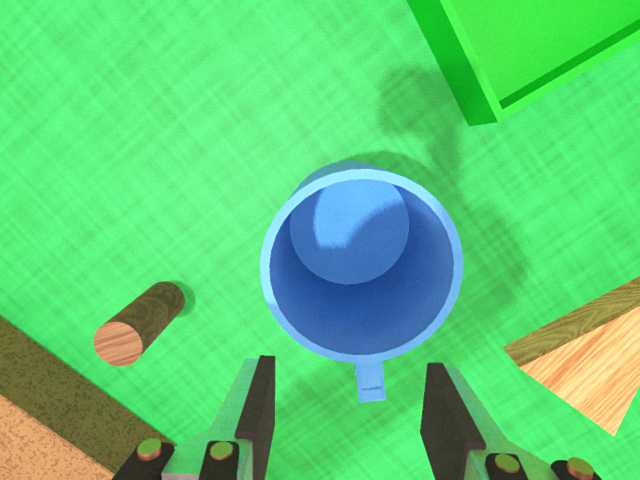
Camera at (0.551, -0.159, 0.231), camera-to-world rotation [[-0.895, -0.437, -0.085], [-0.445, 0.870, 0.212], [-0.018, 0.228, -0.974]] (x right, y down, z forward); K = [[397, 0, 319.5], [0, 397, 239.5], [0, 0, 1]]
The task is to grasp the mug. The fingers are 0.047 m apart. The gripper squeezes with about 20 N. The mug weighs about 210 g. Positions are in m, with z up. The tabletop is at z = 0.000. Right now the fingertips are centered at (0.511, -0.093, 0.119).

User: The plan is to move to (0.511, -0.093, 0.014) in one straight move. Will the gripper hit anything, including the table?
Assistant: Yes

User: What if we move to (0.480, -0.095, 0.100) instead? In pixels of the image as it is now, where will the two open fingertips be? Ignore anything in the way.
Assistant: (357, 390) and (484, 396)

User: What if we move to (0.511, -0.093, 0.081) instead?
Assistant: (286, 336) and (400, 341)

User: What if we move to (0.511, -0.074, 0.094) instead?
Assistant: (262, 392) and (383, 397)

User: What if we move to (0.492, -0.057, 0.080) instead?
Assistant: (291, 421) and (398, 426)
